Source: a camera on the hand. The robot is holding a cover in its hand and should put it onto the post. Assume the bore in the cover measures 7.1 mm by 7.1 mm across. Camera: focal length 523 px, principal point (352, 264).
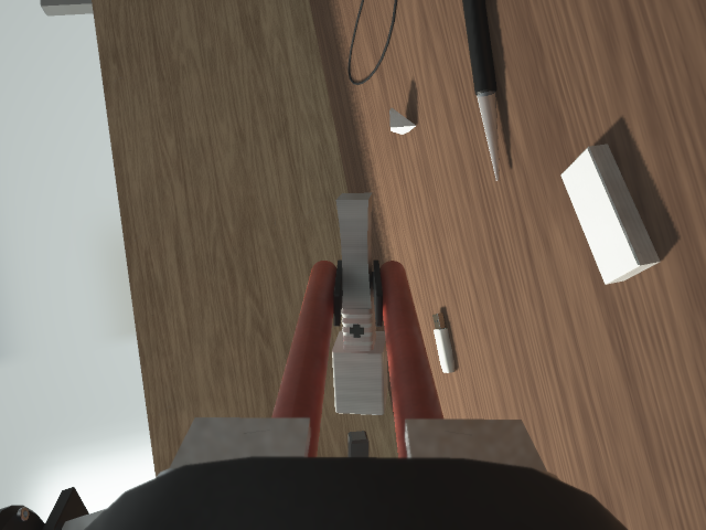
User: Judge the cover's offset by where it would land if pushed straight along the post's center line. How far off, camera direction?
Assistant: 3.7 mm too far from the camera.
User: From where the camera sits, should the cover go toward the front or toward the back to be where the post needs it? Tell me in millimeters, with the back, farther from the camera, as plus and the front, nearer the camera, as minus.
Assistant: -3.7 mm
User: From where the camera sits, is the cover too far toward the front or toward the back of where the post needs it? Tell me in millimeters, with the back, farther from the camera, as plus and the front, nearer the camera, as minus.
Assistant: +3.7 mm
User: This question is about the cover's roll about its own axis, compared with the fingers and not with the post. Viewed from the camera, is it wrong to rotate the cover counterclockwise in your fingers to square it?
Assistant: No
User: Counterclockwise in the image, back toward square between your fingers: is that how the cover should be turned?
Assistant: Yes
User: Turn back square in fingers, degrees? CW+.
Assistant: -7°
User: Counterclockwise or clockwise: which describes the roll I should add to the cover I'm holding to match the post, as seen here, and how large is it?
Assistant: Counterclockwise, 17°.
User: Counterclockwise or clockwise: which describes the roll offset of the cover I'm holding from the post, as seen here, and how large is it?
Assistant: Clockwise, 17°.
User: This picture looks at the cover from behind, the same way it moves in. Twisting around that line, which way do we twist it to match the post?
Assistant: Counterclockwise.
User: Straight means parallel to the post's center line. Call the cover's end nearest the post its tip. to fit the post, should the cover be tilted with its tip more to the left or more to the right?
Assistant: left
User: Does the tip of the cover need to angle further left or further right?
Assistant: Further left
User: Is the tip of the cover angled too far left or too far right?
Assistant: Too far right
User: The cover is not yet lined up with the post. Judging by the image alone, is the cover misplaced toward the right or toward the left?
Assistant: Toward the right
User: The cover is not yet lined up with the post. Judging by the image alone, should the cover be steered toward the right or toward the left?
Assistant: Toward the left
